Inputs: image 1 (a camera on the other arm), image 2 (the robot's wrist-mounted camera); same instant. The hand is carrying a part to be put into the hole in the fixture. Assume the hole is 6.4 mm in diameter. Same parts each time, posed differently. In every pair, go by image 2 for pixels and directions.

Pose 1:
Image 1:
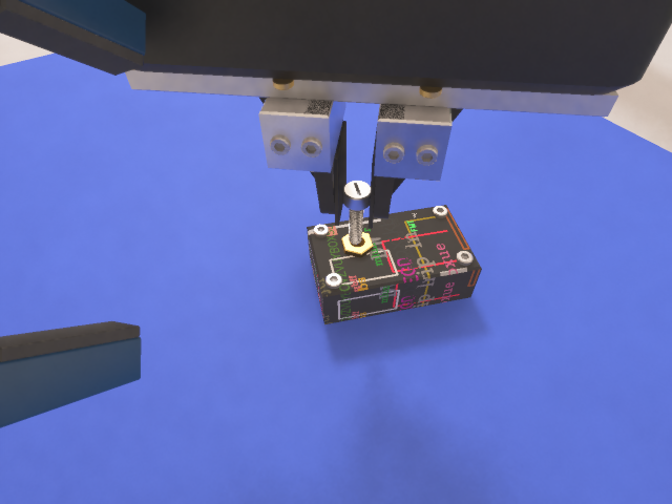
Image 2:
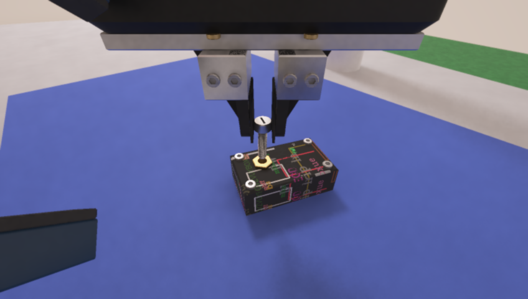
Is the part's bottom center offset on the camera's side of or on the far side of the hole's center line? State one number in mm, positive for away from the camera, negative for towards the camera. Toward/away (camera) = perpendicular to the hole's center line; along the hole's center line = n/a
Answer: -12
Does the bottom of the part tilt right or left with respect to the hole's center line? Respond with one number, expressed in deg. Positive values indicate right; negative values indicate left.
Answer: -1
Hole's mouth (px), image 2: [262, 160]
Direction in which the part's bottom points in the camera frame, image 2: [-0.01, 0.78, 0.62]
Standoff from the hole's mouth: 14 mm

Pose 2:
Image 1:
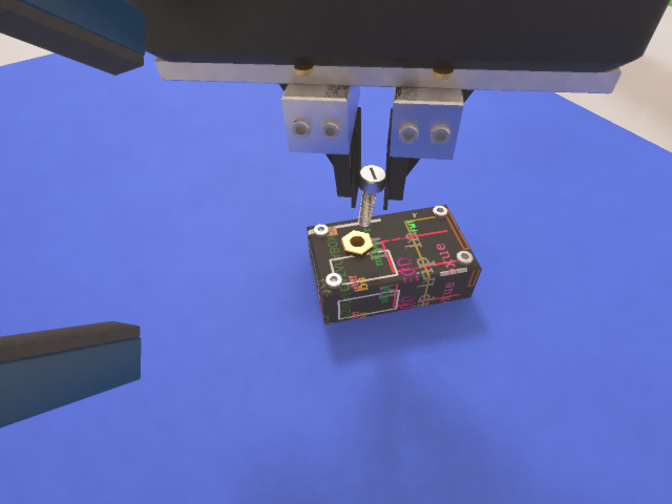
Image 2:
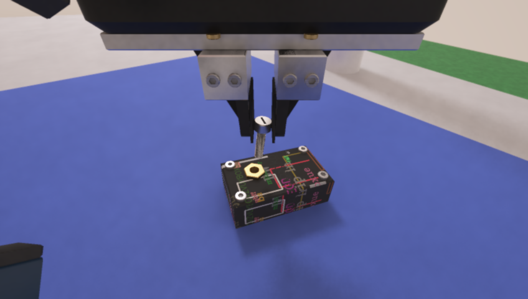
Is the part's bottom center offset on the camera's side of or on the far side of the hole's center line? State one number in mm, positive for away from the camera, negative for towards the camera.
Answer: -2
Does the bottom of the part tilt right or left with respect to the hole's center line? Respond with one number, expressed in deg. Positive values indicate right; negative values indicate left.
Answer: -5
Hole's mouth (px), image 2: [254, 169]
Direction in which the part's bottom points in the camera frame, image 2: [-0.12, 0.77, 0.62]
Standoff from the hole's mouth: 13 mm

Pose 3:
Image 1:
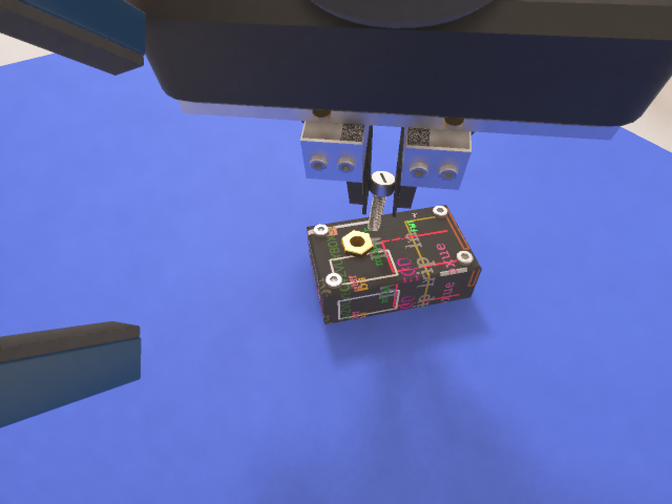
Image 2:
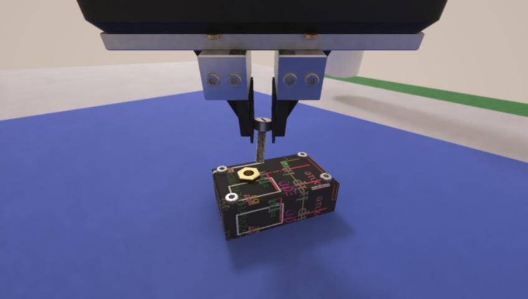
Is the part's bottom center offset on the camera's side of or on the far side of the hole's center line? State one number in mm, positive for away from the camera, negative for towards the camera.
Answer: 3
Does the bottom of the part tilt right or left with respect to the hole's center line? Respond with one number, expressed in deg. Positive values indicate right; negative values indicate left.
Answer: -5
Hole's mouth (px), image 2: [248, 172]
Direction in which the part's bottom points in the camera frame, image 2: [-0.09, 0.92, 0.38]
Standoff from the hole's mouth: 6 mm

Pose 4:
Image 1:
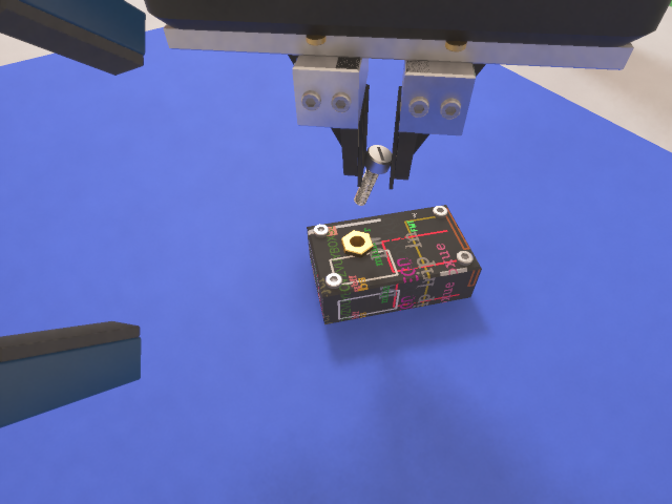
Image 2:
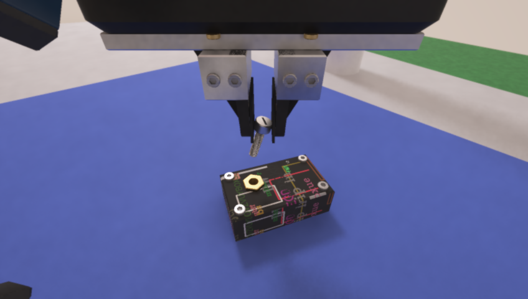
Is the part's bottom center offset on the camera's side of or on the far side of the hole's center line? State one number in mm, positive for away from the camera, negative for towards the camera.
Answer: 4
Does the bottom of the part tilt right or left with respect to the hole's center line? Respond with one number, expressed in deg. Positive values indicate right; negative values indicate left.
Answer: -16
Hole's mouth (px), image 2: [253, 181]
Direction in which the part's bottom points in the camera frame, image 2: [-0.27, 0.72, 0.63]
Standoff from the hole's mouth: 19 mm
